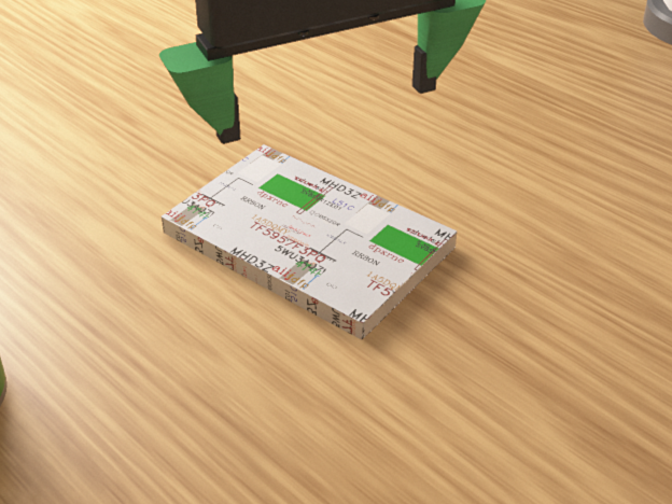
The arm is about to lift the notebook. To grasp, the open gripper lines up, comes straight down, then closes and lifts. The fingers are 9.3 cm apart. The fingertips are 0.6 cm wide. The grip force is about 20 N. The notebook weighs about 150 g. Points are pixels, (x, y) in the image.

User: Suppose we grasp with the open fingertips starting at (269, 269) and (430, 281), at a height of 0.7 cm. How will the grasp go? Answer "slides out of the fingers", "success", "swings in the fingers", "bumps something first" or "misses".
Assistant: bumps something first
